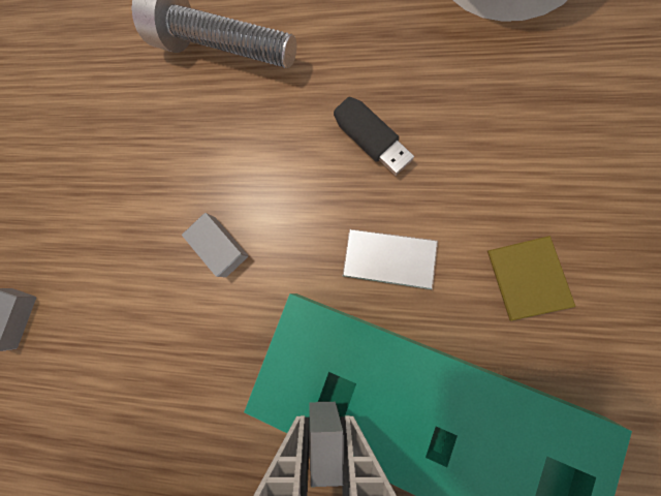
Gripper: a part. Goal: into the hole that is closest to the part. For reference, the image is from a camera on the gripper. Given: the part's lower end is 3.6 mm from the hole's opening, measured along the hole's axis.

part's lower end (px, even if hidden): (322, 422)
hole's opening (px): (334, 398)
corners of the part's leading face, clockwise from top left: (310, 403), (333, 402), (334, 442), (310, 443)
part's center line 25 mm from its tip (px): (326, 453)
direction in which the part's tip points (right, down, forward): [-0.06, 0.13, 0.99]
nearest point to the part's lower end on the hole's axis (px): (334, 401)
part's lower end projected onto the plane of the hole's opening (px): (323, 419)

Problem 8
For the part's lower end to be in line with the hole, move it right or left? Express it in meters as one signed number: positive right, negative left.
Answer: 0.0018

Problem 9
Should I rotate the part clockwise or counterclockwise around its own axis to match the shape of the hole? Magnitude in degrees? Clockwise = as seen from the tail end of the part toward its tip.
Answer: clockwise, 21°

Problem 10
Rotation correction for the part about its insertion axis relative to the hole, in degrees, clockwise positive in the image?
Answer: +21

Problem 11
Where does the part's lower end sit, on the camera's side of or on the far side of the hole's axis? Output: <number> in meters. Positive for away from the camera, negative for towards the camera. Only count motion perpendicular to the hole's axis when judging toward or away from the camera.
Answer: 0.0096

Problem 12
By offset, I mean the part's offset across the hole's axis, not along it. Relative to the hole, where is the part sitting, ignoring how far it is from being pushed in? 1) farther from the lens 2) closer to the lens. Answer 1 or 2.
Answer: 1

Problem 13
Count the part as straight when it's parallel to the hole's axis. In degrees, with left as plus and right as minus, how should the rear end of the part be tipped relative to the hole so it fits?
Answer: +11°
